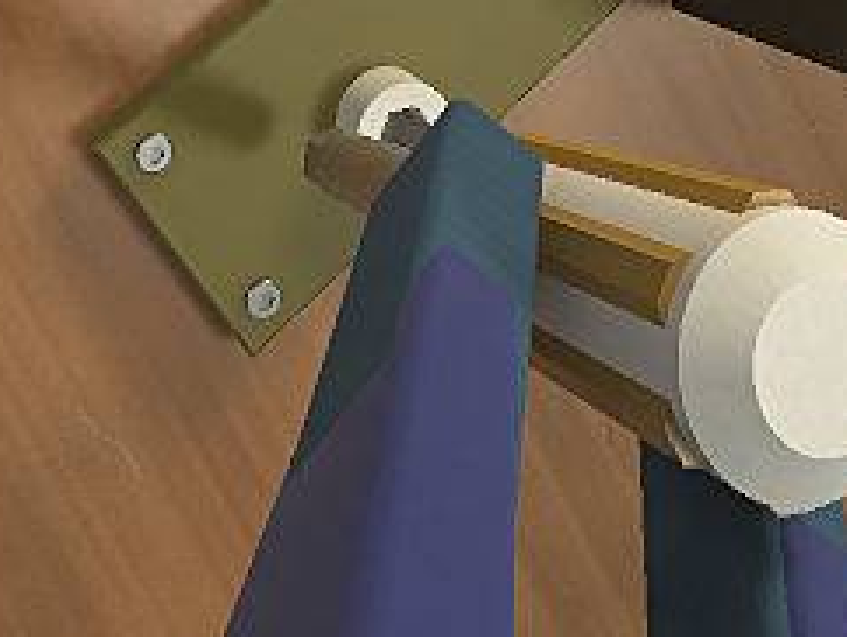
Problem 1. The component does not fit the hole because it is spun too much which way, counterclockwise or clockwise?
counterclockwise
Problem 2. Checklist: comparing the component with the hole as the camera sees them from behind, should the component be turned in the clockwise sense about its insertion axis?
Yes
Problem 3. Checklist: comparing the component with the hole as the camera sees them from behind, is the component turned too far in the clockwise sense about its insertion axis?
No
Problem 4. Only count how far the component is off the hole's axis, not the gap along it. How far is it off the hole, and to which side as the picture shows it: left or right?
12.4 mm to the left
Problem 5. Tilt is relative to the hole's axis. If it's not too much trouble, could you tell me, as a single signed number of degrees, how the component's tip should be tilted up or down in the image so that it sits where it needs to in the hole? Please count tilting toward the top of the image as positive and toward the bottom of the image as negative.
+10°
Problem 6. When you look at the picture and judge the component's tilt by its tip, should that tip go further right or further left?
The tip should go further left.
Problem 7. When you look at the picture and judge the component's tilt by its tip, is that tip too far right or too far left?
The tip is too far right.
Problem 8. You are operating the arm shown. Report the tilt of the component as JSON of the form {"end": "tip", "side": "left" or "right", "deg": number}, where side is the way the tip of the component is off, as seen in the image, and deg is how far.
{"end": "tip", "side": "right", "deg": 4}
